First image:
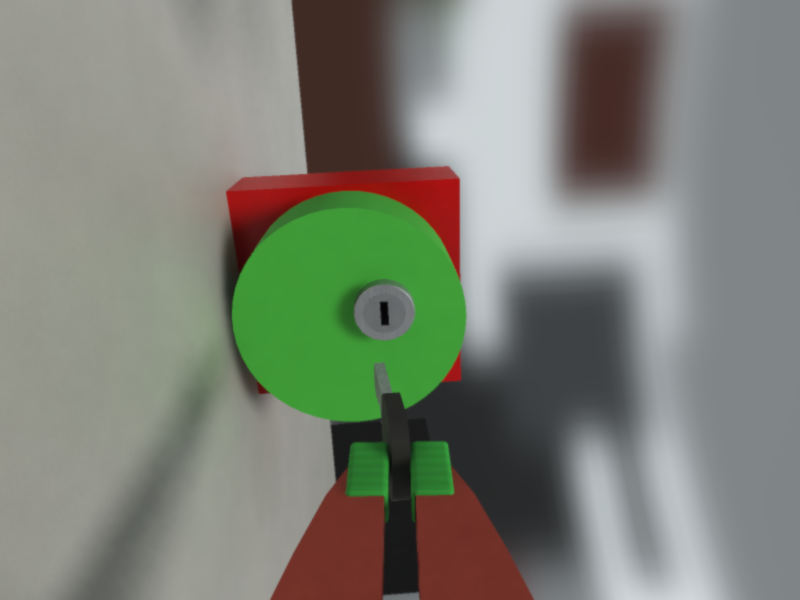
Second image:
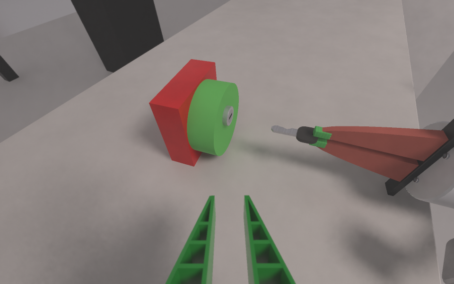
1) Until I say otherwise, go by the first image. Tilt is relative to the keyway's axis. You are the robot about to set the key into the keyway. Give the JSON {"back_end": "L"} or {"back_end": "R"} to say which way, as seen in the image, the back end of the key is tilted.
{"back_end": "R"}
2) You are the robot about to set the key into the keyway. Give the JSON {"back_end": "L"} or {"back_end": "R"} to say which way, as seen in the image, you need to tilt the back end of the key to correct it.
{"back_end": "L"}
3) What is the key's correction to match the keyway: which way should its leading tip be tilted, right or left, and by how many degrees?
Right, 5 degrees
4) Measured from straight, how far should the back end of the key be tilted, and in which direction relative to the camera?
4°, away from the camera
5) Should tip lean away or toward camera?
toward
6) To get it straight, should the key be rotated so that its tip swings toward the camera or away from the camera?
Toward the camera
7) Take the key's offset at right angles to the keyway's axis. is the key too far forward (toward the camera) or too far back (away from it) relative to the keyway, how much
too far forward, 2 mm
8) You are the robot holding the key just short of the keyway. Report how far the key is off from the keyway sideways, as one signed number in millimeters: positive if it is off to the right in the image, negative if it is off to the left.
-3 mm
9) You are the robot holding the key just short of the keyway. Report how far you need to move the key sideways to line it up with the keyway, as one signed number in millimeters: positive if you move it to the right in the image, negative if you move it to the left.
+3 mm
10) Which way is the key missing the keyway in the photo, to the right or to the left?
It's missing it to the left.
